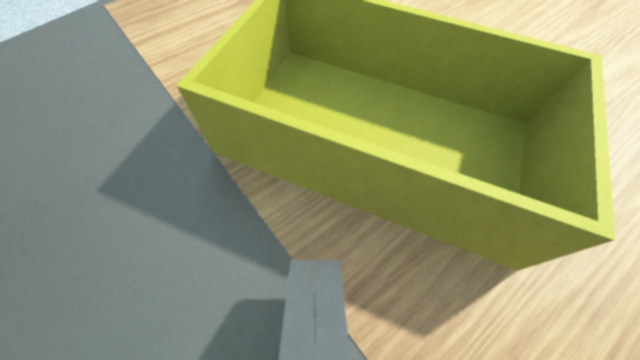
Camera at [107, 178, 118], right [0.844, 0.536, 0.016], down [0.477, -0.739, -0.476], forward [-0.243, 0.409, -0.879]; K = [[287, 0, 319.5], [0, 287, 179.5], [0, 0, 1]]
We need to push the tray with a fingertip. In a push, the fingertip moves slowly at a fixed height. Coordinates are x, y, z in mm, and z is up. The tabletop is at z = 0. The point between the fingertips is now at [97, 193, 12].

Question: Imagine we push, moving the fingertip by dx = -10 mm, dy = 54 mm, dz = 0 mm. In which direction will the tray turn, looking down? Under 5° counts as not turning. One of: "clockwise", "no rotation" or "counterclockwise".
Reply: no rotation

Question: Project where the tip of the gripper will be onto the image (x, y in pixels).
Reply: [363, 157]
